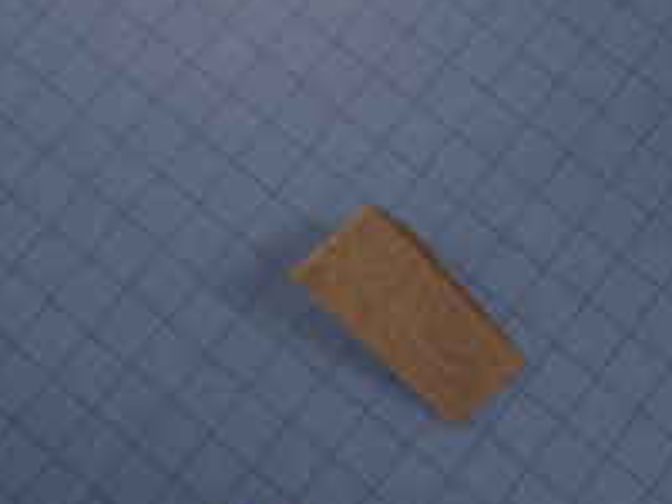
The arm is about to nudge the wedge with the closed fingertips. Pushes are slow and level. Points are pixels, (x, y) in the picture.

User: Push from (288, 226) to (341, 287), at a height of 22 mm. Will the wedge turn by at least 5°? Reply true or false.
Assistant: true
